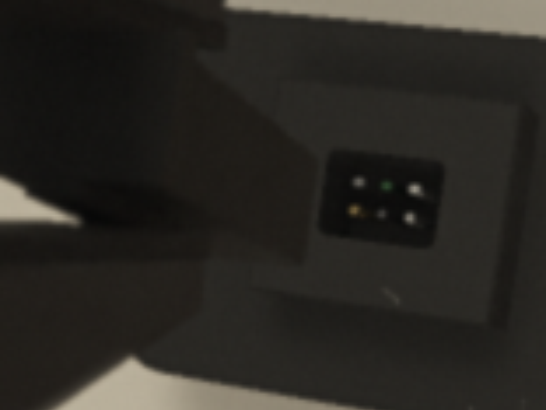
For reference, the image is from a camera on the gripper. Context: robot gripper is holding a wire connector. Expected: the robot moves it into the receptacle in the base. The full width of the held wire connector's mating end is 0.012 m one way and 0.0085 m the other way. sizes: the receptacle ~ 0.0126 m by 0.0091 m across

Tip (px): (236, 204)
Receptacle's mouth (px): (380, 198)
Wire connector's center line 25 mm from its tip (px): (96, 118)
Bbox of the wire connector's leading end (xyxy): [153, 143, 321, 268]
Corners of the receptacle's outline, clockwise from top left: (328, 147), (447, 161), (433, 251), (315, 234)
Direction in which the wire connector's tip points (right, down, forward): [0.33, 0.16, 0.93]
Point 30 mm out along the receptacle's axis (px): (286, 163)
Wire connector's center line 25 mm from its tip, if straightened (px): (89, 164)
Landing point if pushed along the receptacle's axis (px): (401, 249)
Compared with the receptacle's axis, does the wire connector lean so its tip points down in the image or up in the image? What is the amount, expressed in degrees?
Down, 6°
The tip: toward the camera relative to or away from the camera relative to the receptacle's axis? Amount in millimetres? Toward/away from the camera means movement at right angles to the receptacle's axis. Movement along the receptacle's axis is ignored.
Toward, 3.8 mm
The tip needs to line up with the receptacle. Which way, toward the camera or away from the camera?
Away
